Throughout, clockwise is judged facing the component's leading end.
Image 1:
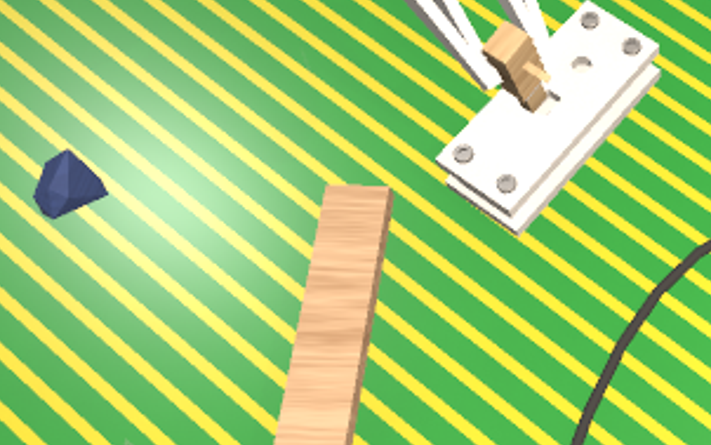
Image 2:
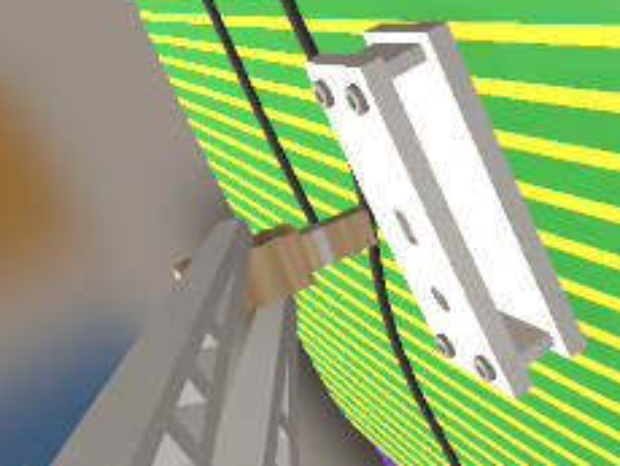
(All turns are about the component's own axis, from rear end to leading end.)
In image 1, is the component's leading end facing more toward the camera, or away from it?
Away

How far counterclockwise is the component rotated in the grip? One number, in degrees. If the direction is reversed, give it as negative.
-14
